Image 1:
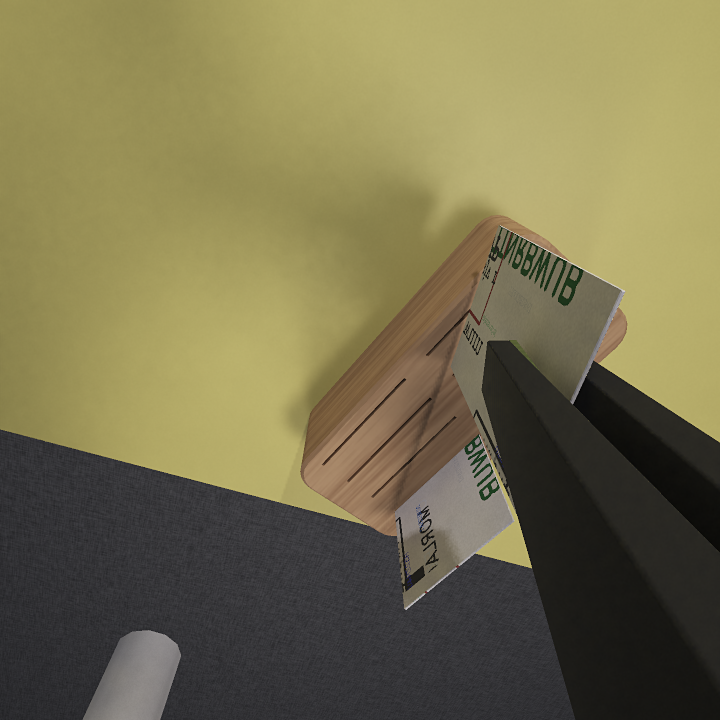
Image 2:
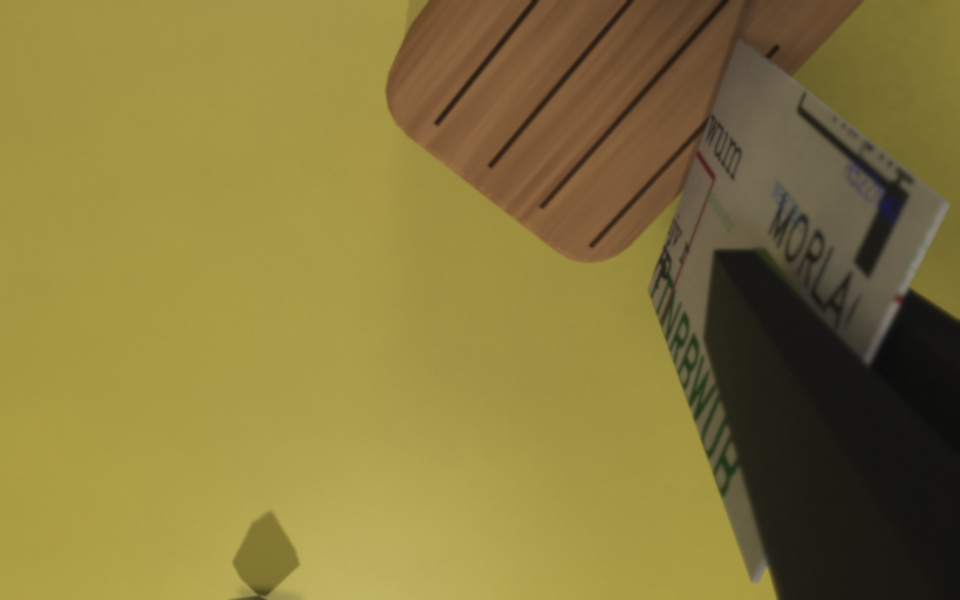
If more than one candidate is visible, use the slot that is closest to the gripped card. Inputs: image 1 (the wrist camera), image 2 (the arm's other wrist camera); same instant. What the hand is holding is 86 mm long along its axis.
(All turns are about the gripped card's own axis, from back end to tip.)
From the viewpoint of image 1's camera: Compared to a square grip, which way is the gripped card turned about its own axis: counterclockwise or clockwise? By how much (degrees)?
clockwise, 13°
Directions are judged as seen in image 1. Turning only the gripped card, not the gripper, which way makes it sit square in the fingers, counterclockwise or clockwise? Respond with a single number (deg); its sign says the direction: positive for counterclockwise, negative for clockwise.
13
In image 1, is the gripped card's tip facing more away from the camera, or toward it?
away
